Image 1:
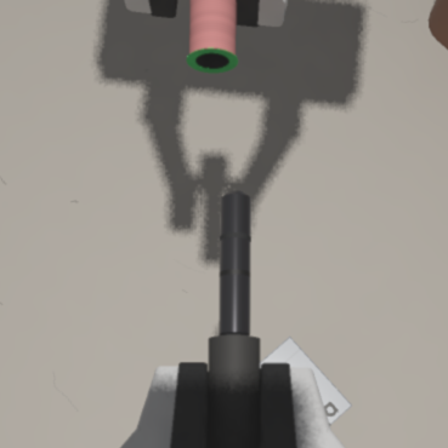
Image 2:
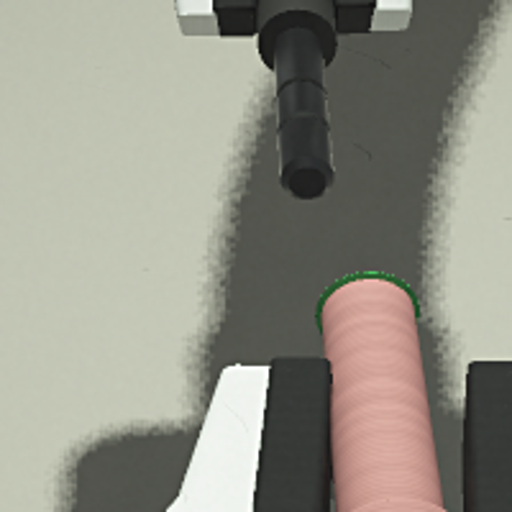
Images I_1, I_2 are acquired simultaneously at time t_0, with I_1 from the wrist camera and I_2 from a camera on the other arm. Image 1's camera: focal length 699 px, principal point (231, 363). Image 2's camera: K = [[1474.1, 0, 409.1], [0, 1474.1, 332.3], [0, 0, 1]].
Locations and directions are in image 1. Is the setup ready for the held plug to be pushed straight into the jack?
No. Swing the held plug's tail end 4° further from the camera, pivoting on its tip. Shift the held plug 5 mm to the left and 2 mm nearer to the camera. Then guide it straight in.
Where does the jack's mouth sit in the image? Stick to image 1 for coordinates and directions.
(212, 60)
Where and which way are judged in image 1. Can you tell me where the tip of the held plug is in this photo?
(235, 194)
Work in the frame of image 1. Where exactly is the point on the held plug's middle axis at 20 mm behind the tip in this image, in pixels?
(234, 290)
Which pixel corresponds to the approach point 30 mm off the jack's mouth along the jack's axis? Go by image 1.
(210, 205)
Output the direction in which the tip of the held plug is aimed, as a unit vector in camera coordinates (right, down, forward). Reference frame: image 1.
[0.01, -0.99, 0.11]
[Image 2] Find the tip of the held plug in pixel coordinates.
(307, 183)
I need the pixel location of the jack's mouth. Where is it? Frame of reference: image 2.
(367, 313)
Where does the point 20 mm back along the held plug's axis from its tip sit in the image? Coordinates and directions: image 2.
(300, 87)
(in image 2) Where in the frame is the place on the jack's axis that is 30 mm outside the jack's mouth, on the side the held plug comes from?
(349, 155)
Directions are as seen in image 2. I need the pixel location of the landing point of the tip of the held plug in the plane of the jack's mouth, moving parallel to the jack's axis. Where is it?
(317, 329)
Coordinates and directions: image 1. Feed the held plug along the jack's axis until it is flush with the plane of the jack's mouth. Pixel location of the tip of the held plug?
(237, 65)
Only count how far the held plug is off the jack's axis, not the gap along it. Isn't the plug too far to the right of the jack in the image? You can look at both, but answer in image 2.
No
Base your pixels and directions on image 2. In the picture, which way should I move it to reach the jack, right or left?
right
